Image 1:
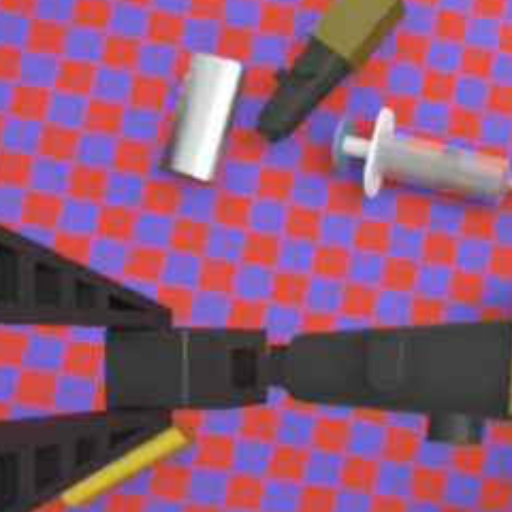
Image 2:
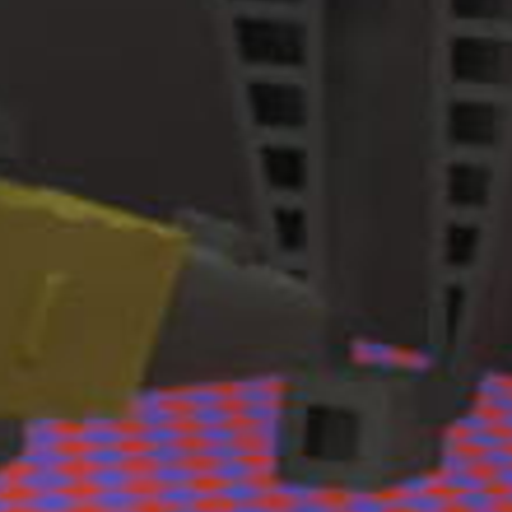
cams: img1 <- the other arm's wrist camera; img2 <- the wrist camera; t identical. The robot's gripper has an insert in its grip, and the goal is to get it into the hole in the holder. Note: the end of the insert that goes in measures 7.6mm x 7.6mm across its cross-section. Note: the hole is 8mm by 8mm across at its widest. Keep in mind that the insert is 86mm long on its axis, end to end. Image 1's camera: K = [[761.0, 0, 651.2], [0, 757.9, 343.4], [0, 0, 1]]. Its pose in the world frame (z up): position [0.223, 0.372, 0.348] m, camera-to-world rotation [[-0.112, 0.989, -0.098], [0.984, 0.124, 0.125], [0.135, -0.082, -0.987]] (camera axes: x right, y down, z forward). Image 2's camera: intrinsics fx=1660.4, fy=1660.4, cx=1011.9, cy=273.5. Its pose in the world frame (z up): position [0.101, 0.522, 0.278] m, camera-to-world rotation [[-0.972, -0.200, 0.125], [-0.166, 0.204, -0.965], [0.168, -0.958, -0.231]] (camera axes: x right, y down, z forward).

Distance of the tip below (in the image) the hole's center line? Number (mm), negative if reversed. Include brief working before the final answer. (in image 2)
Tip at (290, 325), hole at (332, 433)
Gap along the axis ≈ 17.1 mm
Pushed straight in, it lands at (344, 319)
Its miss has a component of 110.2 px toward the top of the picture
Scale that way ≈ 6.91 px/mm
Offset = 110.2 / 6.91 = 15.9 mm
Answer: -15.9
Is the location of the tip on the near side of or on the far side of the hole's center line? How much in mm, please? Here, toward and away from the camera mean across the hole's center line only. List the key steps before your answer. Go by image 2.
Image 2: tip at (290, 325), hole at (332, 433)
Image 1: tip at (279, 368), hole at (245, 367)
Let g be the gap along the axis, d the offset away from image 2's camera, and s the offset downward in image 2
s ≈ -16.0 mm
In image 2 it looks 1.5 mm out along the axis: 0.41 g + 0.91 d + 0.07 s = 1.5
In image 1 it looks 5.5 mm out along the axis: 0.85 g + 0.17 d + 0.51 s = 5.5
Solving: g = 17.0 mm, d = -4.8 mm
Answer: near side, 4.8 mm
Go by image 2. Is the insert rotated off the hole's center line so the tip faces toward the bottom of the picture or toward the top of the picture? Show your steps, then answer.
Tip at (290, 325)
50 mm back along its center line: (71, 304)
If it were straight, that would be at (69, 350)
The difference has a component of 44.6 px toward the top of the picture
At about 9.6 px/mm, that's 44.6 / 9.6 = 4.6 mm
Its tail end leans asin(4.6 / 50) = 5° that way, so its tip points toward the bottom of the picture
Answer: down
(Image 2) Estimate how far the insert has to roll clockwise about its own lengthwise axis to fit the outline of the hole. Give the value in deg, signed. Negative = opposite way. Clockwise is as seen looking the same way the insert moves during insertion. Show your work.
Across its tip, its midline runs from (280, 352) to (299, 298)
Matched to the hole, that would run from (286, 353) to (293, 297)
So it's rolled about 12° clockwise
Answer: -12
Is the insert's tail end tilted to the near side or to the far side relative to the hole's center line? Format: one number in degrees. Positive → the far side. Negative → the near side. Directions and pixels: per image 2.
-1
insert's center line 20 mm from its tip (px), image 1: (383, 370)
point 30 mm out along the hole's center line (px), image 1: (388, 367)
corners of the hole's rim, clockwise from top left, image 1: (232, 348), (256, 347), (256, 385), (232, 388)
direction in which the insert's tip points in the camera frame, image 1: [-0.99, -0.01, 0.17]
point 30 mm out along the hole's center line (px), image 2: (229, 461)
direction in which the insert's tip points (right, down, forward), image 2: [0.02, 0.07, 1.00]
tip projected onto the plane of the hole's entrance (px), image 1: (189, 368)
